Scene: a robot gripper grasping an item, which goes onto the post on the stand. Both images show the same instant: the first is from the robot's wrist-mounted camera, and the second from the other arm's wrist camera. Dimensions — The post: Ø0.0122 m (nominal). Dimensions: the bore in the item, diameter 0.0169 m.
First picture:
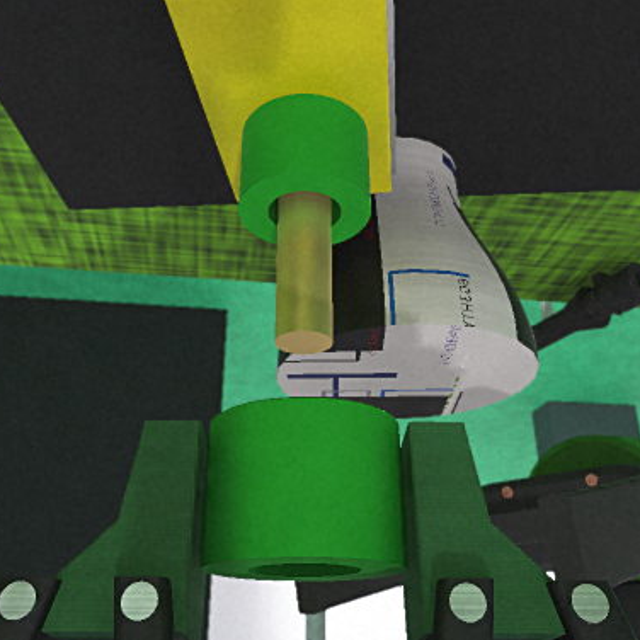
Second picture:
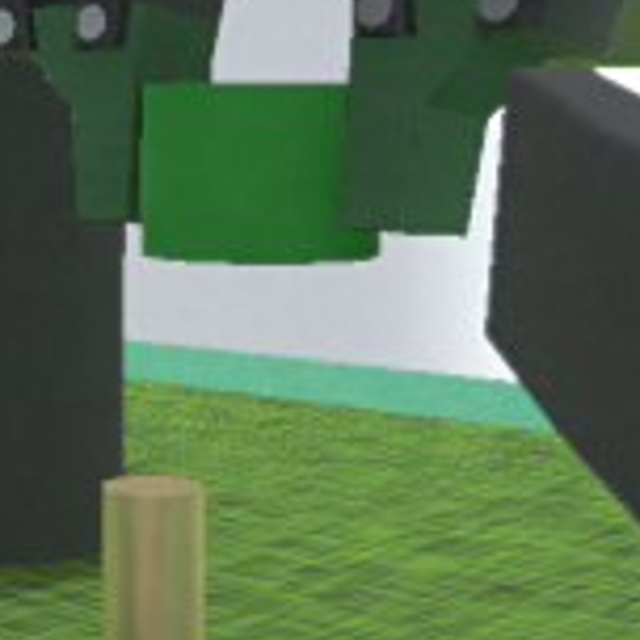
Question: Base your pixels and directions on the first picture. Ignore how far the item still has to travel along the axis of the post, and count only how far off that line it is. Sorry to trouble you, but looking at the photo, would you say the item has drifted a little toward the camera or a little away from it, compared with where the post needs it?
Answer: toward
